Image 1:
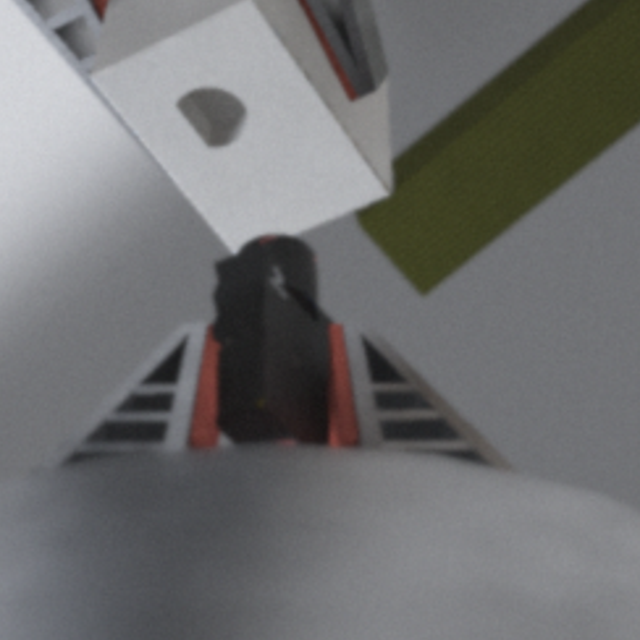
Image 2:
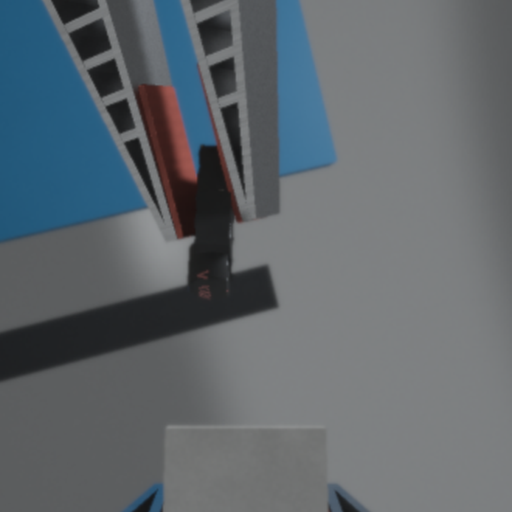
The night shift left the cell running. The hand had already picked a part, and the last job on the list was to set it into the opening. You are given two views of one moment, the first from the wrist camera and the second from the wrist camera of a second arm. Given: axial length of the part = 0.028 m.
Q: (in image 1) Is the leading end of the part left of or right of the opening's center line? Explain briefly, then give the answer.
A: Tip at (275, 260), opening at (210, 118)
Gap along the axis ≈ 29.4 mm
Pushed straight in, it lands at (283, 118)
Its miss has a component of 72.1 px right
Scale that way ≈ 7.16 px/mm
Offset = 72.1 / 7.16 = 10.1 mm
Final answer: Right
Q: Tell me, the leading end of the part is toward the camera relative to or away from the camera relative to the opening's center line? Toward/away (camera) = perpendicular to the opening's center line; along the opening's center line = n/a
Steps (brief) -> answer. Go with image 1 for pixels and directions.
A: Image 1: tip at (275, 260), opening at (210, 118)
Image 2: tip at (212, 289), opening at (258, 435)
Let g be the gap along the axis, d the offset away from image 1's camera, and s the offset to the right in image 1
s ≈ 10.1 mm
In image 1 it looks 16.3 mm out along the axis: 0.6 g + 0.8 d - 0.04 s = 16.3
In image 2 it looks 28.5 mm out along the axis: 0.99 g - 0.1 d - 0.07 s = 28.5
Solving: g = 29.4 mm, d = -1.2 mm
Final answer: Toward
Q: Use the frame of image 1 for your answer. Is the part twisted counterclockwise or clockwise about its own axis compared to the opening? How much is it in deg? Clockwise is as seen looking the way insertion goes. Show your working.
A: Across its tip, its midline runs from (249, 270) to (303, 249)
Matched to the opening, that would run from (249, 270) to (302, 249)
So it's rolled about 1° clockwise
Final answer: Clockwise, 1 degree
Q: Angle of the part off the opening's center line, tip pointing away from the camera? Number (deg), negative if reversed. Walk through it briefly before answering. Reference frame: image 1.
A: Tip at (275, 260)
20 mm back along its center line: (276, 394)
If it were straight, that would be at (269, 382)
The difference has a component of 12.8 px away from the camera
At about 6.16 px/mm, that's 12.8 / 6.16 = 2.1 mm
Its tail end leans asin(2.1 / 20) = 6° that way, so its tip points toward the camera
Final answer: -6
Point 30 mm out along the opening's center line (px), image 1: (192, 263)
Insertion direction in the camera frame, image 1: [0.02, -0.60, 0.80]
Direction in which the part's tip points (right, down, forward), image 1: [-0.01, -0.68, 0.74]
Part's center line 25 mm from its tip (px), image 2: (217, 177)
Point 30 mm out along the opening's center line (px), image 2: (258, 277)
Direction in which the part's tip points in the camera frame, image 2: [-0.03, 0.94, -0.33]
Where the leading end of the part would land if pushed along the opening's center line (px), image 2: (211, 439)
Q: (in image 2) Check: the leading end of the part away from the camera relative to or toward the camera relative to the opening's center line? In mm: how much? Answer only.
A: Away, 5.1 mm
